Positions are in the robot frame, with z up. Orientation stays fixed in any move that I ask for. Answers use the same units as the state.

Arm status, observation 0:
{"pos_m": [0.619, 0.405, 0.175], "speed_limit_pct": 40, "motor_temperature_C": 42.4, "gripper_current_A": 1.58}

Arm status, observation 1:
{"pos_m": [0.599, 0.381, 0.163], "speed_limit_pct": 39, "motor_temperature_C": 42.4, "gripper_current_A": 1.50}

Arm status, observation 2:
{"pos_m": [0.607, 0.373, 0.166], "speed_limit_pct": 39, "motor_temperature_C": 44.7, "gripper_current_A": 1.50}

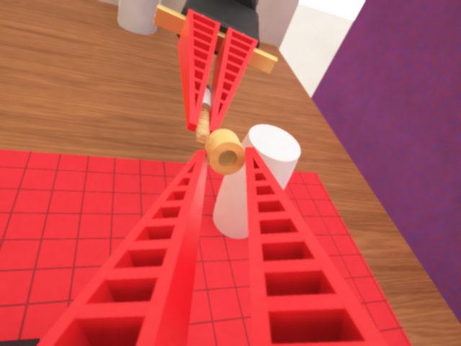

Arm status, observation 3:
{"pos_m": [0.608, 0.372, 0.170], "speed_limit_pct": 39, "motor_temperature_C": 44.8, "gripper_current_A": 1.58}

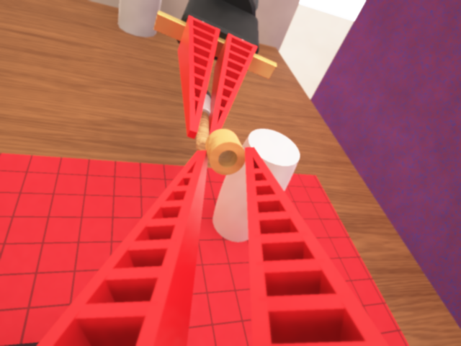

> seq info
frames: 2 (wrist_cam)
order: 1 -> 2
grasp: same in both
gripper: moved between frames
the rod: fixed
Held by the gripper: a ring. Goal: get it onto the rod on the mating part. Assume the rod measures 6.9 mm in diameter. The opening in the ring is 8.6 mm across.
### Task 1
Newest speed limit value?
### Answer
39%

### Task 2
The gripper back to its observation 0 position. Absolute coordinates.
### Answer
[0.619, 0.405, 0.175]

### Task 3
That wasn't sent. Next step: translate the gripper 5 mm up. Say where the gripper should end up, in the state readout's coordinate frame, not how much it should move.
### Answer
[0.608, 0.372, 0.175]
